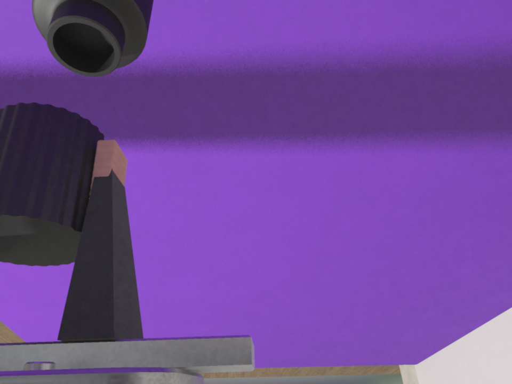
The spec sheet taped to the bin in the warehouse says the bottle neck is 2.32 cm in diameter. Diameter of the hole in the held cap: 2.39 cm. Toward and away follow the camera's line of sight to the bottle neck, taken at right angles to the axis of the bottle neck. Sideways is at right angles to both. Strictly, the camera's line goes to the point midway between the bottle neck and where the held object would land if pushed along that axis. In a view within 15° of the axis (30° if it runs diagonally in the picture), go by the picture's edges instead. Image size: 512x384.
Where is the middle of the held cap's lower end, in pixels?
(50, 139)
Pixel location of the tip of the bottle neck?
(84, 49)
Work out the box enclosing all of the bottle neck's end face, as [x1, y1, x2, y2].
[47, 18, 119, 76]
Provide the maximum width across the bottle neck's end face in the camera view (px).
76 px
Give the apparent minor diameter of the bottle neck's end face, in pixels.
53 px
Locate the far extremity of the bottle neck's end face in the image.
(76, 73)
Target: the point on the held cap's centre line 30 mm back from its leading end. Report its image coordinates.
(27, 241)
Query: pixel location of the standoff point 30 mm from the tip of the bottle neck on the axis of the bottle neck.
(64, 114)
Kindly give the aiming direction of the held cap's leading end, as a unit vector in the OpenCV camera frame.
[-0.07, -0.87, 0.50]
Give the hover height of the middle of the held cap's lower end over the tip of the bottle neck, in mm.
39.6 mm
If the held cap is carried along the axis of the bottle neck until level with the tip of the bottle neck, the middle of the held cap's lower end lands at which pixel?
(78, 49)
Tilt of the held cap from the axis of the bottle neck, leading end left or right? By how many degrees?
Left, 4°
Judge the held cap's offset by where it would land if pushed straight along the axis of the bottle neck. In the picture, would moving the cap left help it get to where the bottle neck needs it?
No
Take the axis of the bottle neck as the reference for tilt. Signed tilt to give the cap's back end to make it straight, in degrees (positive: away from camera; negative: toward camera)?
-4°
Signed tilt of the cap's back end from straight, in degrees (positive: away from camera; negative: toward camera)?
+4°
